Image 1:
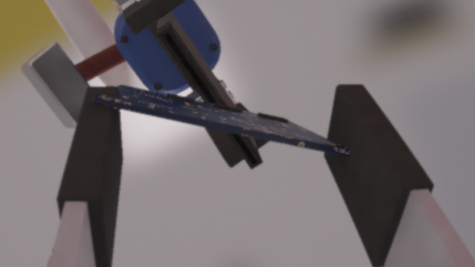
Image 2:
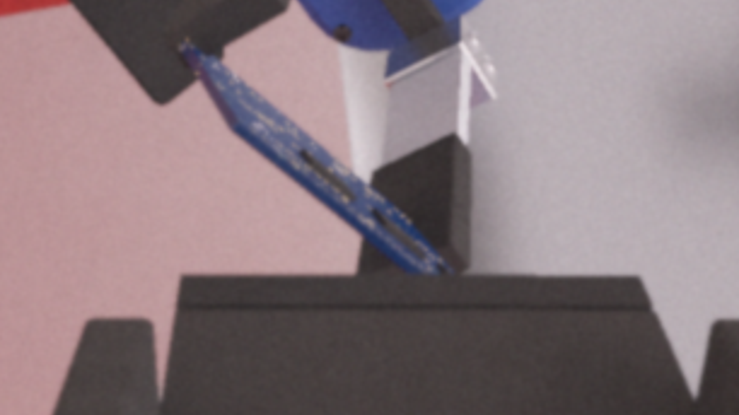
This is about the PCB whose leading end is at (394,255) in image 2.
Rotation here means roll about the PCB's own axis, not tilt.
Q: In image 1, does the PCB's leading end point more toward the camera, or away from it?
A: away
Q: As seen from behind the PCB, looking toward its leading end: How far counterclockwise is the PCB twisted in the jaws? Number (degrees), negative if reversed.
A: -13
